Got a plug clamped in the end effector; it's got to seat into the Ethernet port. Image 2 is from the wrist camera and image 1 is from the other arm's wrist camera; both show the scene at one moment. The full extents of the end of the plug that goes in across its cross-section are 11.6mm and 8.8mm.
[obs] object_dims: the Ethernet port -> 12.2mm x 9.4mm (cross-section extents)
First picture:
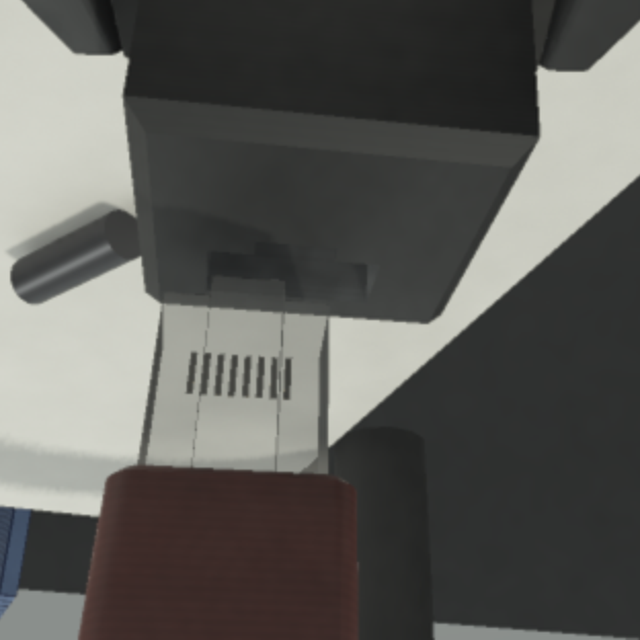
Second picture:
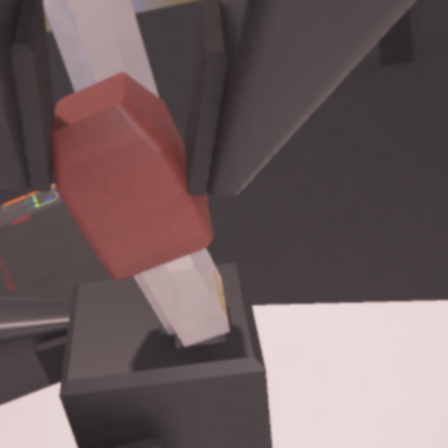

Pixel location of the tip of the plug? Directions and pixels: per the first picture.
[244, 323]
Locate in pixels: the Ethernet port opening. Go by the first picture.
[290, 278]
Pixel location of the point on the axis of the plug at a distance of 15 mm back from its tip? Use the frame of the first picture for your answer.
[228, 521]
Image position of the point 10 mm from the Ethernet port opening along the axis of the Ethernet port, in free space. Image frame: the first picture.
[280, 413]
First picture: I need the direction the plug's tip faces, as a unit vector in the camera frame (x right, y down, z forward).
[-0.02, -0.70, 0.72]
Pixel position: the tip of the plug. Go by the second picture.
[204, 311]
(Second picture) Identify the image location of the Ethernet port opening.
[197, 315]
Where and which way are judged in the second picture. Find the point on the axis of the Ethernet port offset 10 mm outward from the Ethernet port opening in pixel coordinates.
[189, 263]
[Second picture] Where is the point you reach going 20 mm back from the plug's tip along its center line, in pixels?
[145, 204]
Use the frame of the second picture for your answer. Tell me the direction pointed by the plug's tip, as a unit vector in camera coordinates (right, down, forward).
[0.41, 0.75, 0.52]
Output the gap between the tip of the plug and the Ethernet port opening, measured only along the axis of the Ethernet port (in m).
0.0033
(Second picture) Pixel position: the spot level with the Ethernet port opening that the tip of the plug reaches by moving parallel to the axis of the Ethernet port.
[206, 328]
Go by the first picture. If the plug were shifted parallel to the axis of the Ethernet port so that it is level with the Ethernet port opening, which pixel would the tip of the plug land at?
[248, 280]
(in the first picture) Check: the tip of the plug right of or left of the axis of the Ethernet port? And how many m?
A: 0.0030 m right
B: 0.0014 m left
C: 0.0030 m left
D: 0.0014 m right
C
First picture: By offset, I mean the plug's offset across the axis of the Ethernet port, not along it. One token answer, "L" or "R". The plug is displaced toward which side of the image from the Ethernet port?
L
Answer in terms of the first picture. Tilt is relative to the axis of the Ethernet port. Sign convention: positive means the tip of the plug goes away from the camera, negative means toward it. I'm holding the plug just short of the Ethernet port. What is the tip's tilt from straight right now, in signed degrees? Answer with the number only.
16
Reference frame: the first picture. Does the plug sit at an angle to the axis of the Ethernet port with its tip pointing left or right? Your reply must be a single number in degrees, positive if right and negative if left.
-1
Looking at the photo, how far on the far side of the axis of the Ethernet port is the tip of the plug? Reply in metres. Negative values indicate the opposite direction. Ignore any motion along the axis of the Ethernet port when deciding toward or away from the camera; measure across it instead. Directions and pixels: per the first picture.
0.0010
